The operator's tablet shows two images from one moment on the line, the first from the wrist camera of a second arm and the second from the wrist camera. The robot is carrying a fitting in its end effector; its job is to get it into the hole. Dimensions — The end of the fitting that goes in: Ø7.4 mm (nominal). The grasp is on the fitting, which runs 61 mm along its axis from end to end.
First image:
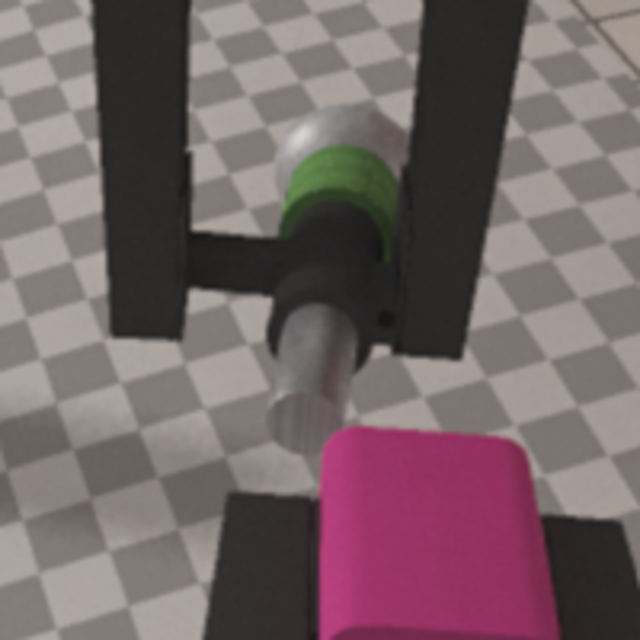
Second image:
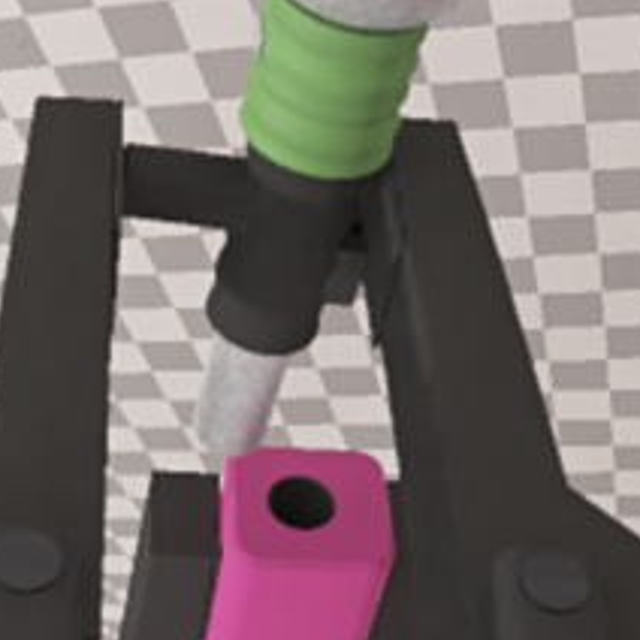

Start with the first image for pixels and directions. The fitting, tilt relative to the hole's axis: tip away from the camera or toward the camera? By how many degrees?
1° toward

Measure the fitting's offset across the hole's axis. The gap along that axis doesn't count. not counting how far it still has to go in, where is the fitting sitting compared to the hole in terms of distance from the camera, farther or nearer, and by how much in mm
nearer, 1.3 mm

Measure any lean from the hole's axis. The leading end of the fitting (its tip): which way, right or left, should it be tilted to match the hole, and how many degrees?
Right, 5°
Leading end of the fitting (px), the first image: [304, 423]
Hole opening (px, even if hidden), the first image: [409, 506]
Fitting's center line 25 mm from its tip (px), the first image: [327, 295]
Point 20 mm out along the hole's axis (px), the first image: [400, 383]
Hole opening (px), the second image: [301, 502]
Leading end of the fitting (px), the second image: [228, 429]
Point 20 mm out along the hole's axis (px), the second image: [332, 371]
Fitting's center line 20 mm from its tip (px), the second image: [271, 284]
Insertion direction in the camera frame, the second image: [0.00, 0.73, 0.69]
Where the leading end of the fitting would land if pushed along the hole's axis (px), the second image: [215, 500]
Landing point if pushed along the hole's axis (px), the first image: [303, 495]
